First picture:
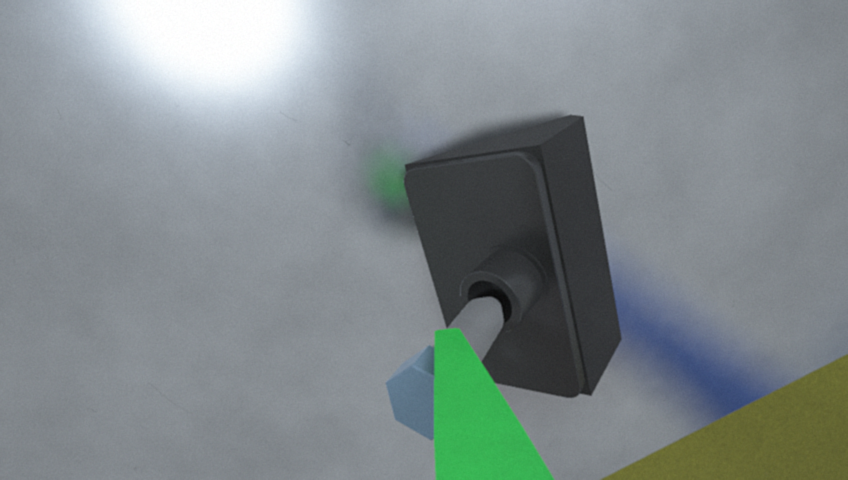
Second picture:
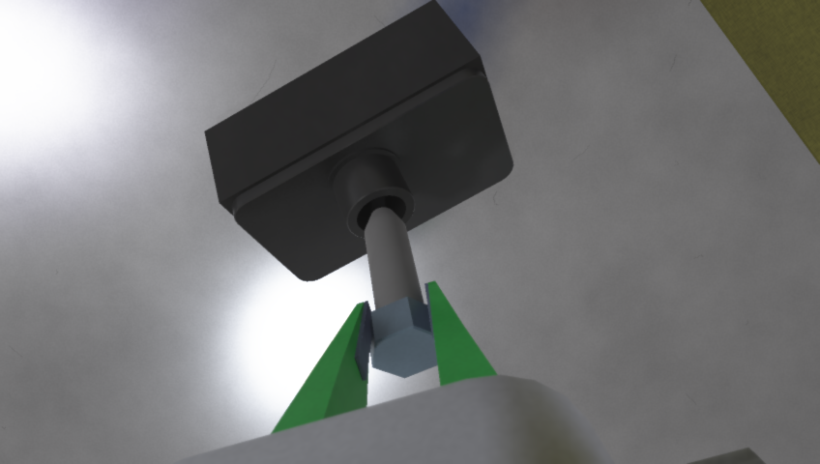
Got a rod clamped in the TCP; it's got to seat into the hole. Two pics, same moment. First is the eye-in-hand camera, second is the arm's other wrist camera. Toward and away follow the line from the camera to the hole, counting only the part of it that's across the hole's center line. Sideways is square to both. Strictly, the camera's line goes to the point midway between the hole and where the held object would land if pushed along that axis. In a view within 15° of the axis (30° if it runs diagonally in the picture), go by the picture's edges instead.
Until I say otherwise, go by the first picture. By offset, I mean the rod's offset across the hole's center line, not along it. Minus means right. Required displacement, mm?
1 mm
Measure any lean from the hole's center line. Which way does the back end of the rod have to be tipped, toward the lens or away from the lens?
Away from the lens
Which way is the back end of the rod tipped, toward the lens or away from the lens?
Toward the lens
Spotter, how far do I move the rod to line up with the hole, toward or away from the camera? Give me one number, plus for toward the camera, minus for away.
-1 mm
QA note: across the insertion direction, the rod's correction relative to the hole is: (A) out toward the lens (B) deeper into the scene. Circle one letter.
B
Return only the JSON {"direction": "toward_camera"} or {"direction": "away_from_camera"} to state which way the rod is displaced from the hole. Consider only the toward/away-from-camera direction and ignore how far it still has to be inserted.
{"direction": "toward_camera"}
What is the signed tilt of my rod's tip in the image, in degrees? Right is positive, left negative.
-4°
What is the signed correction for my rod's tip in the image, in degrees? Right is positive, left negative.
4°
